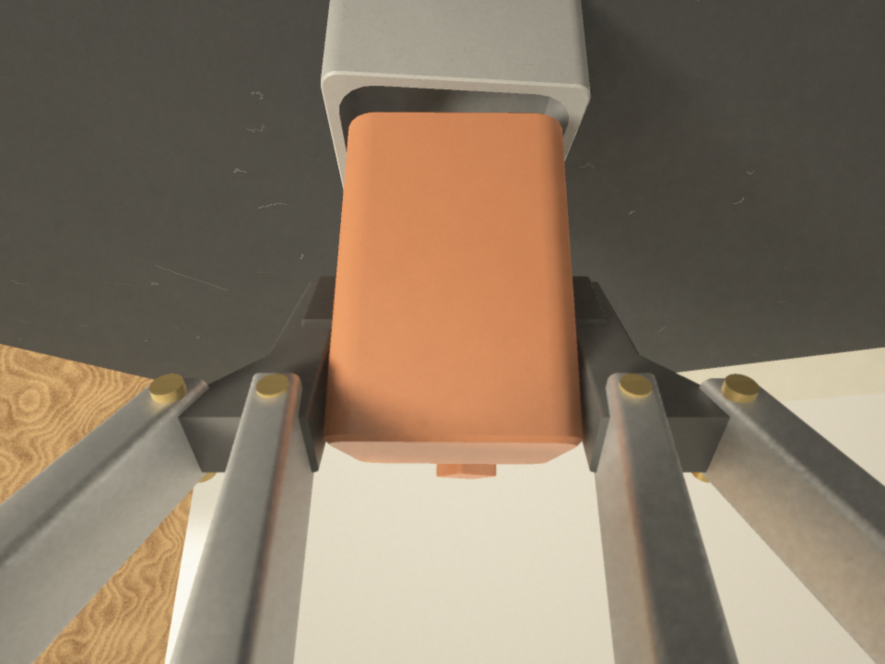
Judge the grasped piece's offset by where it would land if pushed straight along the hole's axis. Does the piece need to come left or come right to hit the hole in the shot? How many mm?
Left, 1.1 mm
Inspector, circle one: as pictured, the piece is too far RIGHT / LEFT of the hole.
Right
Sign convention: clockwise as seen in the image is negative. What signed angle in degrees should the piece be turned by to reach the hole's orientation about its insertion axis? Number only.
-4
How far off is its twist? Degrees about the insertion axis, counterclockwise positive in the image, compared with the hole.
+4
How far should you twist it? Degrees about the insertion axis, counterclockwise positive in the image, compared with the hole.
-4
